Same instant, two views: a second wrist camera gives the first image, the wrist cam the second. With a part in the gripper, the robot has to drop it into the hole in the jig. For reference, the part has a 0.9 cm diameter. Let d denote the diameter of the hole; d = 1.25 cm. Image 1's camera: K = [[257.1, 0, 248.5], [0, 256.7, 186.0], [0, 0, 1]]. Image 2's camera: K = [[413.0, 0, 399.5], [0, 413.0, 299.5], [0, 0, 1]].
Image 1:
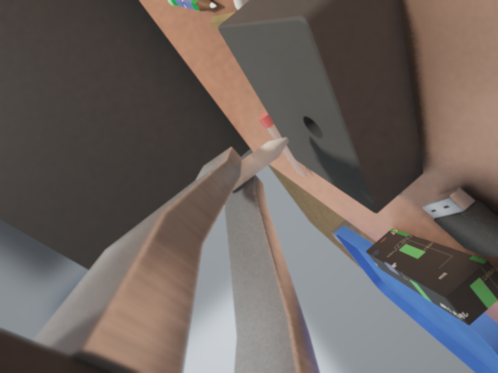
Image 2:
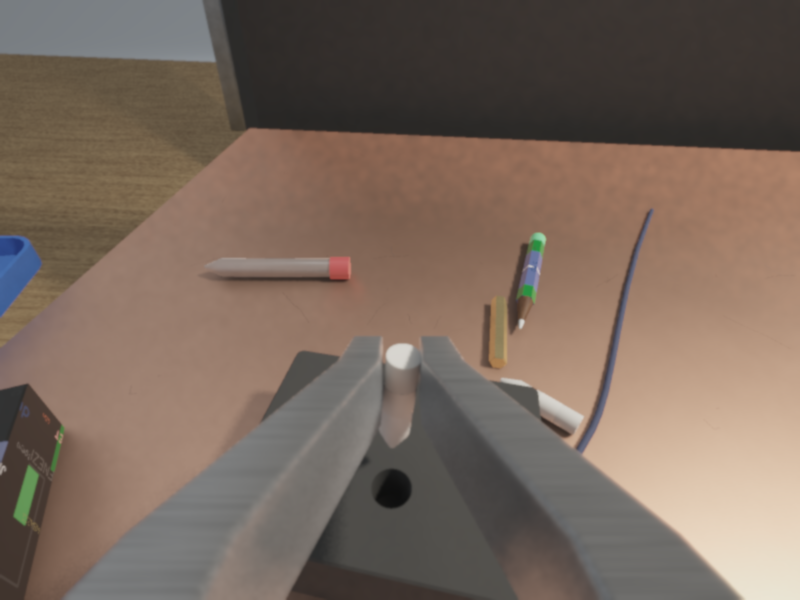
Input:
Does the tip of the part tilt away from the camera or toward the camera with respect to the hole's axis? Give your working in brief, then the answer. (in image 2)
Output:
Tip at x=392, y=444
30 mm back along its center line: x=401, y=376
If it were straight, that would be at x=393, y=379
The difference has a component of 3.8 px away from the camera
At about 2.95 px/mm, that's 3.8 / 2.95 = 1.3 mm
Its back end leans asin(1.3 / 30) = 2° that way, so its tip points toward the camera
Answer: Toward

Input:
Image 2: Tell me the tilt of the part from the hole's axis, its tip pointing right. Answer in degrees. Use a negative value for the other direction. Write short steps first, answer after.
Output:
Tip at x=392, y=444
30 mm back along its center line: x=401, y=376
If it were straight, that would be at x=393, y=379
The difference has a component of 7.6 px right
At about 3.83 px/mm, that's 7.6 / 3.83 = 2.0 mm
Its back end leans asin(2.0 / 30) = 4° that way, so its tip points left
Answer: -4

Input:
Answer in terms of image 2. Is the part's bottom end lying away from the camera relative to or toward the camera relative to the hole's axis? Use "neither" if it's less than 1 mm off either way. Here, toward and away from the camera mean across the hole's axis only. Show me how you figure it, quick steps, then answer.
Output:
Image 2: tip at x=392, y=444, hole at x=391, y=487
Image 1: tip at x=287, y=139, hole at x=312, y=127
Let g be the gap along the axis, d the offset away from image 2's camera, and s the offset to the right in image 2
s ≈ -0.2 mm
In image 2 it looks 12.0 mm out along the axis: 0.45 g + 0.89 d = 12.0
In image 1 it looks 12.0 mm out along the axis: 0.94 g + 0.3 d - 0.15 s = 12.0
Solving: g = 10.1 mm, d = 8.4 mm
Answer: Away

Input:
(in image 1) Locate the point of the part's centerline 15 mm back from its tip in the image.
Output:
x=261, y=157

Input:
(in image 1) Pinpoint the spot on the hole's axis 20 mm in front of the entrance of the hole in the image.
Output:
x=278, y=156

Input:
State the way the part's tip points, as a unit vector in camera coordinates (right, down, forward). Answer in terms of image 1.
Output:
[0.81, -0.59, 0.01]

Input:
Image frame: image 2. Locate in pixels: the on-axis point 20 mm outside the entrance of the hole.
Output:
x=392, y=451

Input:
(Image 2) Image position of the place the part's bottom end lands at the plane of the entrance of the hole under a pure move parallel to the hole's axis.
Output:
x=391, y=462

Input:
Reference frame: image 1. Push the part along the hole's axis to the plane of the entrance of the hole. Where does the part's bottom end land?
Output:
x=303, y=125

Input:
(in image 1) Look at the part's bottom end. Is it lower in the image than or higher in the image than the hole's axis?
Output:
Higher

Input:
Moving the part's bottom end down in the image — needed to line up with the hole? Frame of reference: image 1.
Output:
Yes
